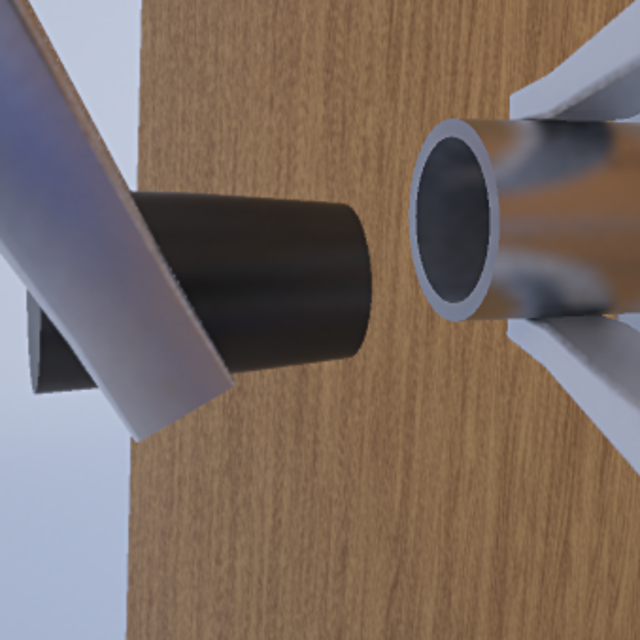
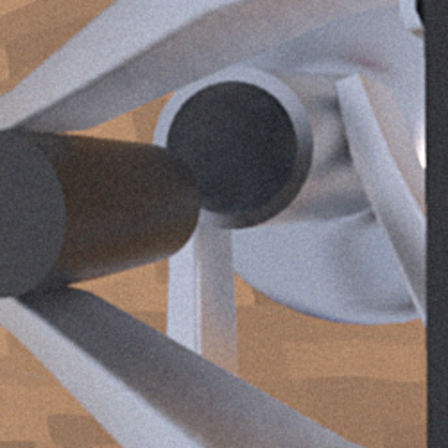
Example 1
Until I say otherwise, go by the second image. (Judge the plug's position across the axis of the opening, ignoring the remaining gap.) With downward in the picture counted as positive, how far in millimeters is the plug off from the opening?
+9.4 mm
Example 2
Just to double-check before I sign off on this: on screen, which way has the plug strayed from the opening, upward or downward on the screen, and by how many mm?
Downward, 9.4 mm
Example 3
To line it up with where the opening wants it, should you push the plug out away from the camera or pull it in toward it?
Pull in
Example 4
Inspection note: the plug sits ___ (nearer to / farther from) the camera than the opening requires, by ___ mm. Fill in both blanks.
Farther from, 5.7 mm
